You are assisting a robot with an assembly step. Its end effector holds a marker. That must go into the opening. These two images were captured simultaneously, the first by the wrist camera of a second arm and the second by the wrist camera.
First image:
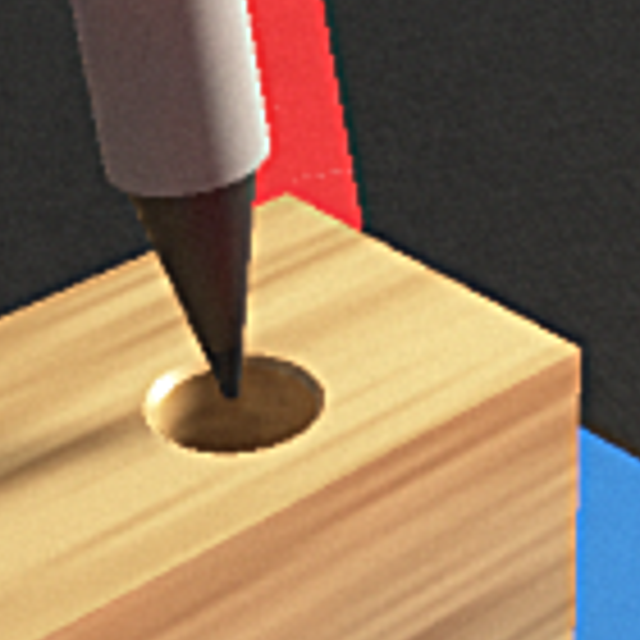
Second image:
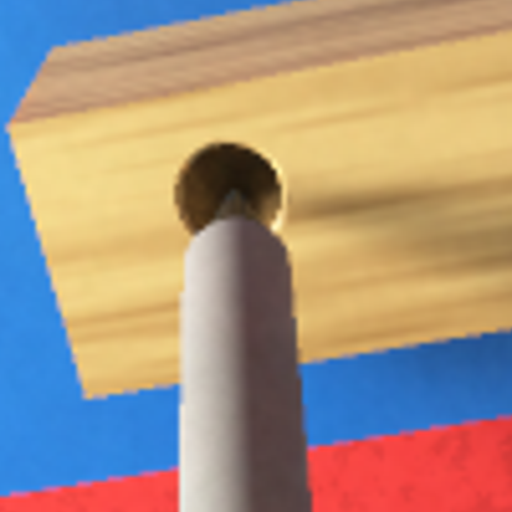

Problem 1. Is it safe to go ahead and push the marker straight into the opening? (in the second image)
Not yet. Swing the marker's back end 5.1 degrees left and 2.9 degrees closer to the camera, pivoting on its leading end. Shift the marker 1.0 mm farther from the camera. Then push it straight in.
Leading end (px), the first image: (232, 395)
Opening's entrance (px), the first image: (234, 402)
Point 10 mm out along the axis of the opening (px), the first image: (228, 315)
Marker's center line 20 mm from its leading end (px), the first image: (198, 215)
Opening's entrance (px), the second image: (231, 196)
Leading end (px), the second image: (234, 194)
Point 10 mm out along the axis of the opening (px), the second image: (226, 219)
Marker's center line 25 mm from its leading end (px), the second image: (237, 265)
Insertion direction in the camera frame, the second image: [0.03, -0.57, 0.82]
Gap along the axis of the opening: 1.5 mm
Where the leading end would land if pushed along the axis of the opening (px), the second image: (235, 191)
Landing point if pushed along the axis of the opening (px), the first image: (232, 408)
